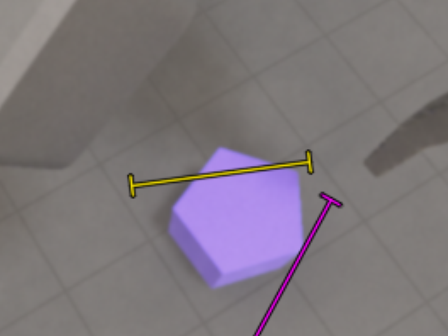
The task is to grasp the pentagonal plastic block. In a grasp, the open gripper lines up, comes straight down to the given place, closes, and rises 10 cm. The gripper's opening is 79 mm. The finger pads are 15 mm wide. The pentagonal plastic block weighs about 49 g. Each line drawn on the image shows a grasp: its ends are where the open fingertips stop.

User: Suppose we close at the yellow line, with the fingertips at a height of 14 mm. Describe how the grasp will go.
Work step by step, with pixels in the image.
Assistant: Open fingertips: (131, 185) and (309, 162)
Way in: clear.
The fingers overlap it by 16 mm from their tips.
They only catch its edge, so the first finger pushes it aside.
Answer: A finger catches its edge, and pushes it aside.
